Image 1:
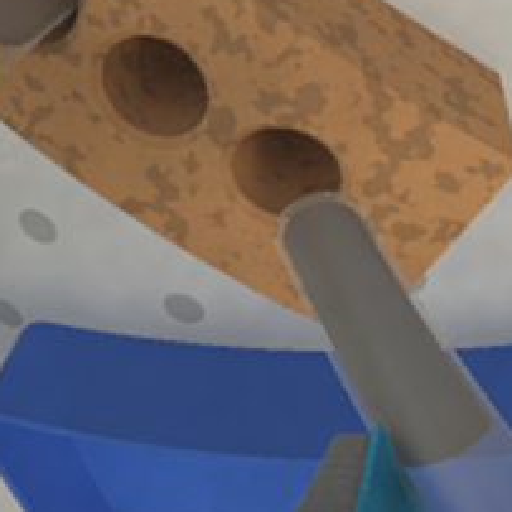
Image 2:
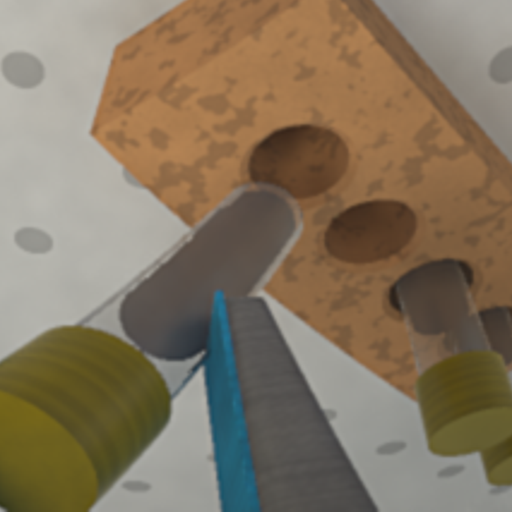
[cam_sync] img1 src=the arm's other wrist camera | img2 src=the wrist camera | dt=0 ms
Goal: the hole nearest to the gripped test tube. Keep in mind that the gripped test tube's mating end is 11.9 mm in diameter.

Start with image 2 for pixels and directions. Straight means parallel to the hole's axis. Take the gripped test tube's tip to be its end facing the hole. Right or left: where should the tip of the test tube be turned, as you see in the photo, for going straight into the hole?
left

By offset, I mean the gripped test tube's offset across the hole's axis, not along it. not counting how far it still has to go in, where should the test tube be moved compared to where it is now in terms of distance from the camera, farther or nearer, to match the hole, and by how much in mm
farther, 1.1 mm

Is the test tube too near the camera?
Yes

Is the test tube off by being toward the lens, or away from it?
Toward the lens, 1.1 mm.

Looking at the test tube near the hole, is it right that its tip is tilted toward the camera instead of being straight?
No

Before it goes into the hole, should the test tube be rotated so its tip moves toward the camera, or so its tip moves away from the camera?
It should be rotated so its tip moves toward the camera.

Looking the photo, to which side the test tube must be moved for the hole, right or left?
Right

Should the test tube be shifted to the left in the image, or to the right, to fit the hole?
It should be shifted to the right.
